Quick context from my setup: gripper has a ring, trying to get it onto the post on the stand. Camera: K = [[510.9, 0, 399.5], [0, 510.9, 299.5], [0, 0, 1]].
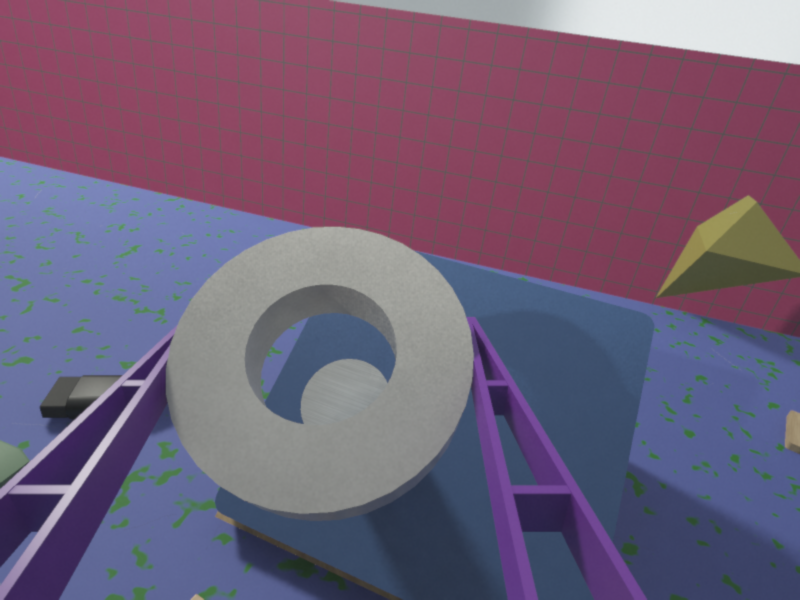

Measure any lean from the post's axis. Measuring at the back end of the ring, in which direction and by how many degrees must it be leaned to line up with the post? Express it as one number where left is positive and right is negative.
+6°
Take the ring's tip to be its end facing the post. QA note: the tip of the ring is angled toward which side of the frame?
Left
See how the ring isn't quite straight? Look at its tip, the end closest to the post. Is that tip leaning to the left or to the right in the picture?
Left
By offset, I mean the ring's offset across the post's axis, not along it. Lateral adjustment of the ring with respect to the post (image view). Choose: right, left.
Right
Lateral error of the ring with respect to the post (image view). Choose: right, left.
Left
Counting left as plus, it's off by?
1.2 mm
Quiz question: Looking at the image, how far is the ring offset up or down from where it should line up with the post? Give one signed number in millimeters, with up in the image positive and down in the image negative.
+2.7 mm
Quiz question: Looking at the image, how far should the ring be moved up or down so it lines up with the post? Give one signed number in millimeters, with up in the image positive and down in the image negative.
-2.7 mm
